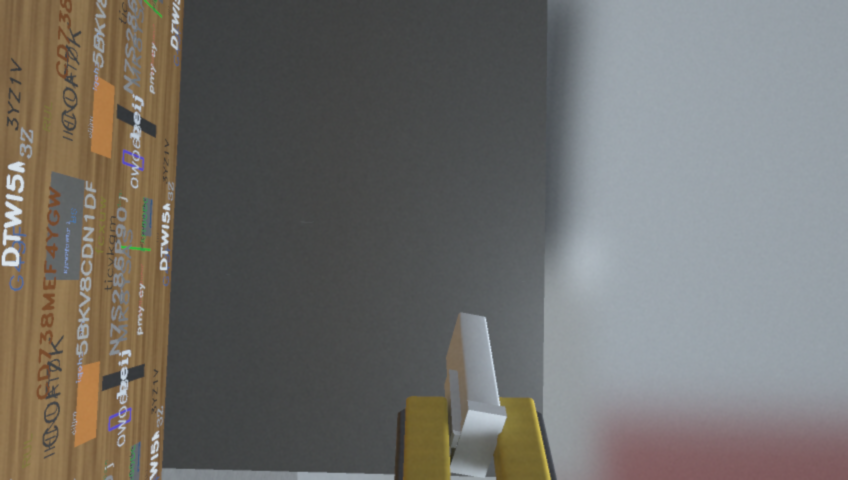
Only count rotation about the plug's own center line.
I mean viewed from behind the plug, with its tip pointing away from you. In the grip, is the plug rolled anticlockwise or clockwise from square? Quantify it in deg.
11.6° clockwise
